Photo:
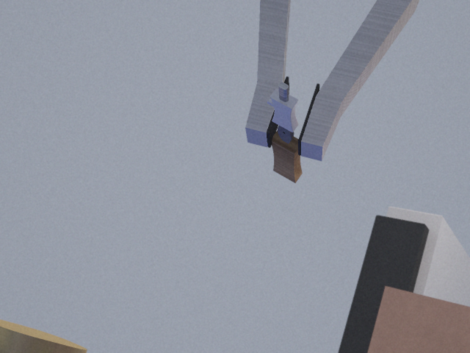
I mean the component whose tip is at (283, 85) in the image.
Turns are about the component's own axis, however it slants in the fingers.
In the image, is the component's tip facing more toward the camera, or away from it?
Toward
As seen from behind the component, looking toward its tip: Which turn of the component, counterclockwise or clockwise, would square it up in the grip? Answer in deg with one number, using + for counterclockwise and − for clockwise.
-16
